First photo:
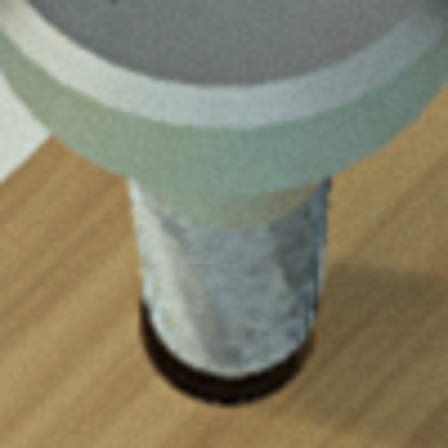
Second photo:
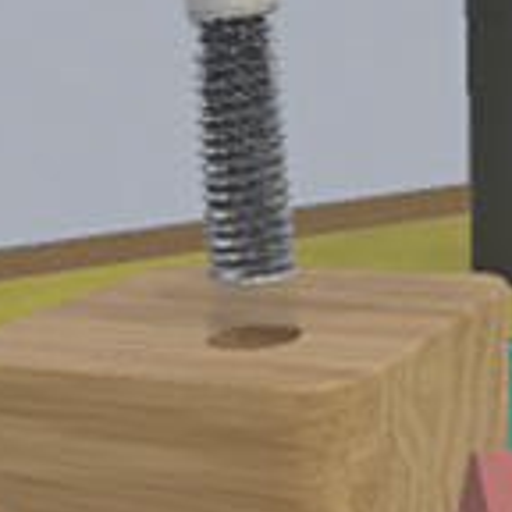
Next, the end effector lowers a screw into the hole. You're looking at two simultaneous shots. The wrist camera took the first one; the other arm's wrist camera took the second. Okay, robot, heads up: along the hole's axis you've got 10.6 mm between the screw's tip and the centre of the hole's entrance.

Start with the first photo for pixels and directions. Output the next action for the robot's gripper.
Shift the screw 1 mm farther from the camera. Then slide it straight in.
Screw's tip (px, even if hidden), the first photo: (232, 293)
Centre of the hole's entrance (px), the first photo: (228, 317)
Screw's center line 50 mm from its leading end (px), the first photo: (228, 96)
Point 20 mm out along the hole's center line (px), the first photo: (227, 257)
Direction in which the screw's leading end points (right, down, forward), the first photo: [0.01, 0.34, 0.94]
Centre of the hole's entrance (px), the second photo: (253, 336)
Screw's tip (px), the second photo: (252, 277)
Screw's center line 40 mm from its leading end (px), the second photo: (234, 35)
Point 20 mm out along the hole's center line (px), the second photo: (245, 224)
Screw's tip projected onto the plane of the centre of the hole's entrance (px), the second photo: (256, 336)
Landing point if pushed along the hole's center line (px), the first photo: (232, 323)
